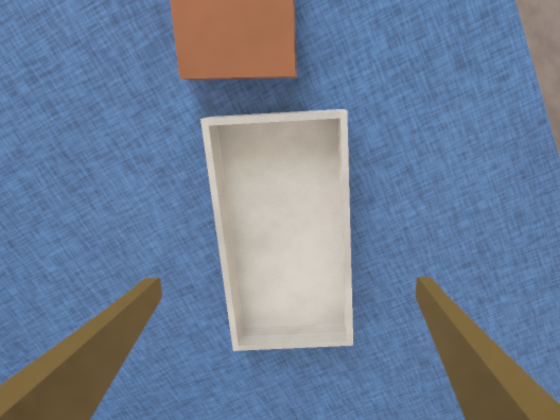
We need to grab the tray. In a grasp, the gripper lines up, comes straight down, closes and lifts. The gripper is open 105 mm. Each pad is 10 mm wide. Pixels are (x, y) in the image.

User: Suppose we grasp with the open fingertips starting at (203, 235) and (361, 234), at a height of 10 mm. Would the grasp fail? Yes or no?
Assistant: No
